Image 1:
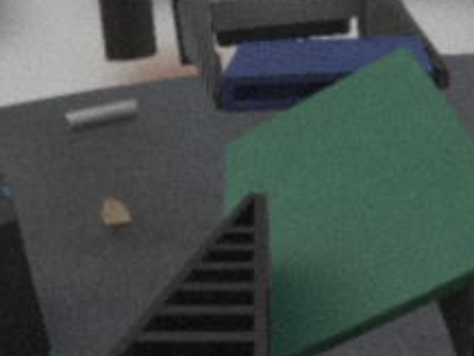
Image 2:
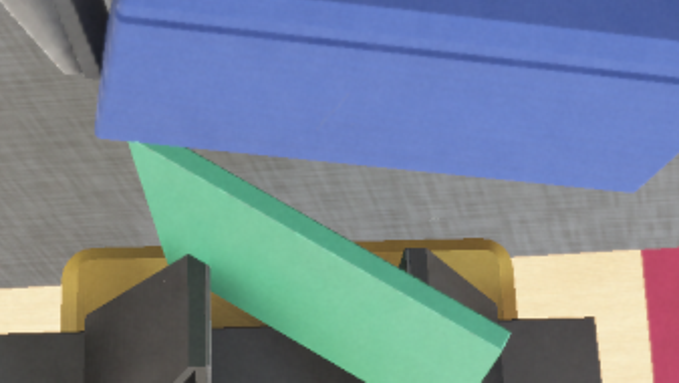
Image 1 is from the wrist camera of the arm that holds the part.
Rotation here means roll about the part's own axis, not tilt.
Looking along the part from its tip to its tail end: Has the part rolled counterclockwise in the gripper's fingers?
No
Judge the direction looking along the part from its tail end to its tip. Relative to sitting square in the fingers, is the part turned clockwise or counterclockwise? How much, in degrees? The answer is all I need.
Counterclockwise, 31.7°
